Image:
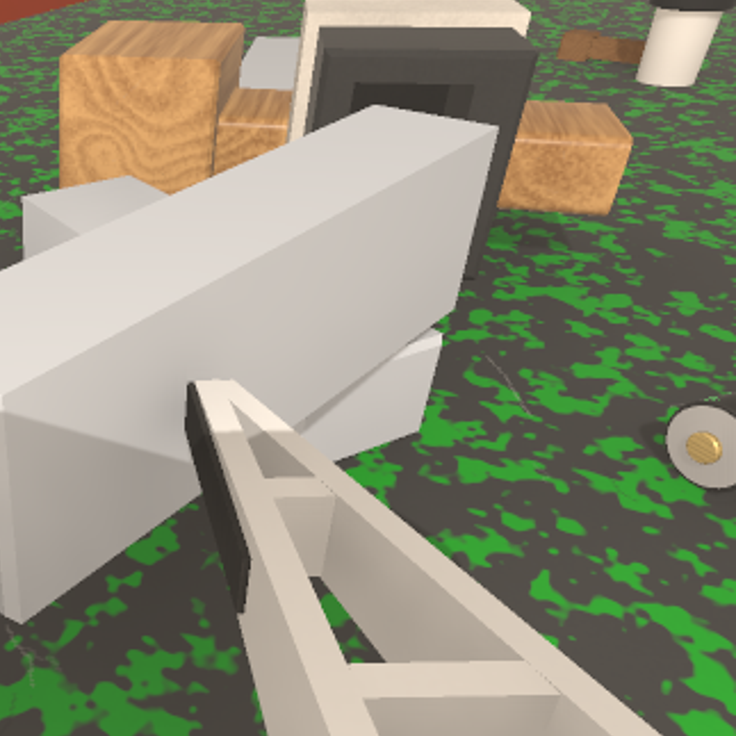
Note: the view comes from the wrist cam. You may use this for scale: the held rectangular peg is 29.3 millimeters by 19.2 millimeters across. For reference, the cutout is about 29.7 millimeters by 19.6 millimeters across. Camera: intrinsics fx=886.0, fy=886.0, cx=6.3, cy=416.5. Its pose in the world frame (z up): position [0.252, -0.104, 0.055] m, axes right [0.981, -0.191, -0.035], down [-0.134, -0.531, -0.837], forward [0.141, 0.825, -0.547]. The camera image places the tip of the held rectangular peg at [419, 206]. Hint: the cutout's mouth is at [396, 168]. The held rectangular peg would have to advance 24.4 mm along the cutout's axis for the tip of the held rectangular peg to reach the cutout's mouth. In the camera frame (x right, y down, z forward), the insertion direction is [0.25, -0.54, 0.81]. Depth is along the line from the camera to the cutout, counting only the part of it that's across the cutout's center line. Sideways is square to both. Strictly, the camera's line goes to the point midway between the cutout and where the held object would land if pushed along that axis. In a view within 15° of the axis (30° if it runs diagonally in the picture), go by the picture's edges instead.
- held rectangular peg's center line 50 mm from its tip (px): [224, 319]
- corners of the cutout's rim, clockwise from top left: [354, 82], [475, 84], [435, 247], [327, 241]
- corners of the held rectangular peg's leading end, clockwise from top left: [384, 111], [492, 131], [452, 297], [357, 268]
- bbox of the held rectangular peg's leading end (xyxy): [357, 111, 492, 297]
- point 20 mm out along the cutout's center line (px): [410, 205]
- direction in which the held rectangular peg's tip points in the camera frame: [0.75, -0.42, 0.51]
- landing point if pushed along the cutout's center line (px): [401, 159]
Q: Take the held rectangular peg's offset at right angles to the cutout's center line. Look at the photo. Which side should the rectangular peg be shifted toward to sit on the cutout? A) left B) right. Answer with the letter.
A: A
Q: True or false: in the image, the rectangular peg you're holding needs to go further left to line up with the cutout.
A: True
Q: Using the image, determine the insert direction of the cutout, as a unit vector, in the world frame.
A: [0.43, 0.90, 0.00]
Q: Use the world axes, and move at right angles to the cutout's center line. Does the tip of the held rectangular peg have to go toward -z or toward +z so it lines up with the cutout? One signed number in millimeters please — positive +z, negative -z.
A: -1.6
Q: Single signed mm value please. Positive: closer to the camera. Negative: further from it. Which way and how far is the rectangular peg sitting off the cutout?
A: 1.1
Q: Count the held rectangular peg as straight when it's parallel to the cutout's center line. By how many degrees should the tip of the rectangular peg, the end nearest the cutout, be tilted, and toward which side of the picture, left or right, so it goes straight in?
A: 31° to the left
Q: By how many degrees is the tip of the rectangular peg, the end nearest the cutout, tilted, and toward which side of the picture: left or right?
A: 31° to the right
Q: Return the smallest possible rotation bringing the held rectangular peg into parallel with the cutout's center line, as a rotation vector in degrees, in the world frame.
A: [-2, 1, 34]
